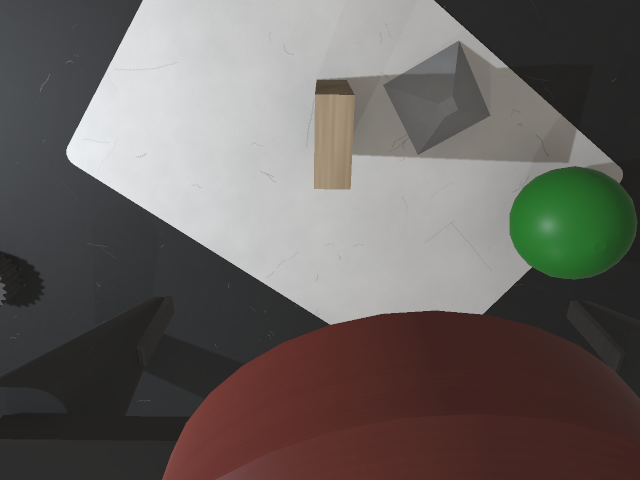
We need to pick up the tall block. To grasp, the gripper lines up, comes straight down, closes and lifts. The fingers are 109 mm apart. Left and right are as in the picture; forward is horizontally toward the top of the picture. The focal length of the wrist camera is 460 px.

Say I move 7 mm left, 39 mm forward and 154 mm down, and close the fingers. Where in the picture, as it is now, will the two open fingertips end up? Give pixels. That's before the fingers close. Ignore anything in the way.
[233, 91] and [432, 93]

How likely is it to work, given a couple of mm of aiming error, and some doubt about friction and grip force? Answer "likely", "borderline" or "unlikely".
likely
